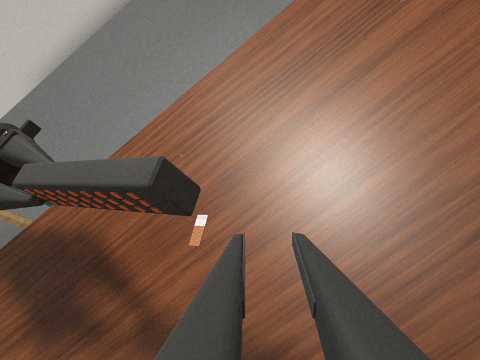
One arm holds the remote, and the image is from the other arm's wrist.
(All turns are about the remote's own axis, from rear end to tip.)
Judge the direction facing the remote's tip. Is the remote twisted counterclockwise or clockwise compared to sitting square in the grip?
Counterclockwise
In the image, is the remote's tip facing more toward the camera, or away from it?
Toward
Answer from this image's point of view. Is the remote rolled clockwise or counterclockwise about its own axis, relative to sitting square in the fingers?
Counterclockwise
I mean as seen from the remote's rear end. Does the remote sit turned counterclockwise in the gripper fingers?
No
